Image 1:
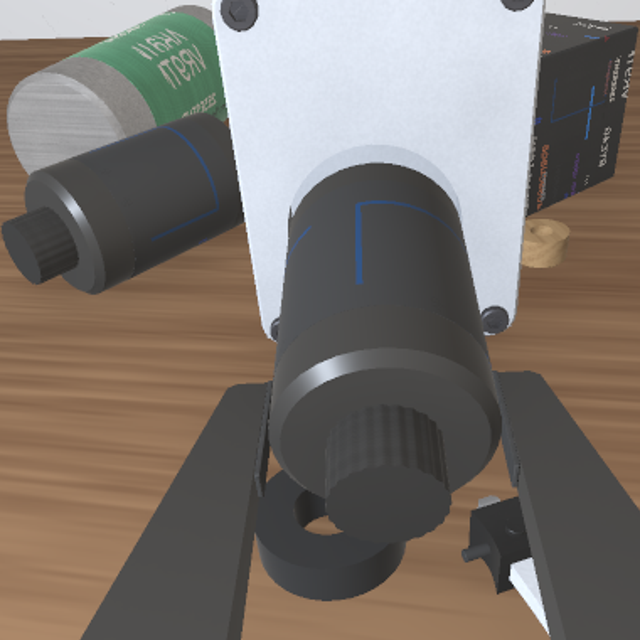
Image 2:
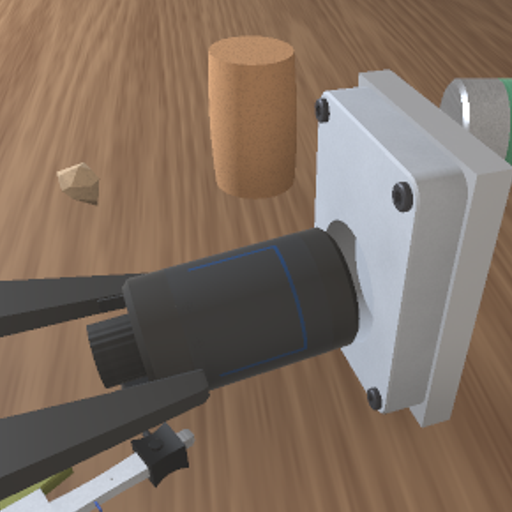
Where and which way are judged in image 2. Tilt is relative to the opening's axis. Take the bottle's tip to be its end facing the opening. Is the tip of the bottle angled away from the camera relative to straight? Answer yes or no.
no
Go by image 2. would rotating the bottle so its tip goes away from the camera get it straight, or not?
yes
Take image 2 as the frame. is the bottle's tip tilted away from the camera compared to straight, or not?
no
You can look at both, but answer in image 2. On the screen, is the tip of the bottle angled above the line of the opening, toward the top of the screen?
Yes
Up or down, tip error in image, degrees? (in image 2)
Up 4°
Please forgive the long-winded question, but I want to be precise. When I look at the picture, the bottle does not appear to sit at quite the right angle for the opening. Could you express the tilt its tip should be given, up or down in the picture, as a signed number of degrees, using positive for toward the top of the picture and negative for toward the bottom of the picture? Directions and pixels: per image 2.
-4°
